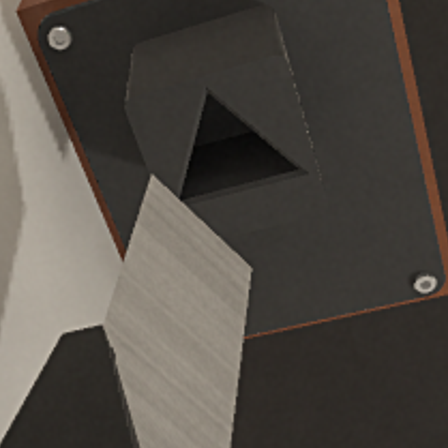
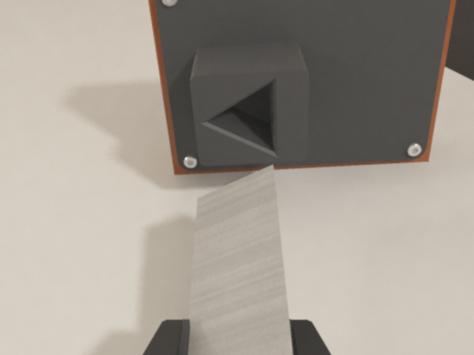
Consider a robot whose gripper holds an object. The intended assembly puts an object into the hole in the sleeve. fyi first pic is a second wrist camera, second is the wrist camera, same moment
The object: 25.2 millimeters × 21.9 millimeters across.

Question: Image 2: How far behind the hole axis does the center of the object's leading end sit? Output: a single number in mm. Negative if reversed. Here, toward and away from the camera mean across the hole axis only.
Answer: 10.7
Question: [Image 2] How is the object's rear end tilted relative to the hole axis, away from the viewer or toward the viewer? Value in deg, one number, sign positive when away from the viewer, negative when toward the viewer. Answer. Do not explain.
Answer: 8
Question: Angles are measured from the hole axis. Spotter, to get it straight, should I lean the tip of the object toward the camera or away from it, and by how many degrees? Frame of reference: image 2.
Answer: Away from the camera, 8°
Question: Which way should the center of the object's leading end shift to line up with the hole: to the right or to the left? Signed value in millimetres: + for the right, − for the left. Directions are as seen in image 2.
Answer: 2.6
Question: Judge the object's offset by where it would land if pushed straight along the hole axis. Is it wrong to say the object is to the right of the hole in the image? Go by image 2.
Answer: Yes
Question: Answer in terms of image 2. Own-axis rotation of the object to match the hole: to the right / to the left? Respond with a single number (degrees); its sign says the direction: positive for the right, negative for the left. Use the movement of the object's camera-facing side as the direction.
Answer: -3
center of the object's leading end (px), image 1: [173, 242]
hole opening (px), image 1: [228, 157]
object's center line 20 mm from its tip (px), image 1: [153, 318]
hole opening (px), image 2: [251, 120]
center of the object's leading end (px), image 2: [246, 197]
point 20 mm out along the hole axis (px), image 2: [253, 149]
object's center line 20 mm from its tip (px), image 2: [248, 248]
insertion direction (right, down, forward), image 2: [0.00, -0.54, 0.84]
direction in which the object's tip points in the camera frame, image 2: [-0.01, -0.65, 0.76]
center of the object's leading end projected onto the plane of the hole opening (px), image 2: [244, 148]
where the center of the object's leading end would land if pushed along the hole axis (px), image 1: [175, 160]
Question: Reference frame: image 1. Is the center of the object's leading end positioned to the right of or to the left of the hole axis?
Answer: left
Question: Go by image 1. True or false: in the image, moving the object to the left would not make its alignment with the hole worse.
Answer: False
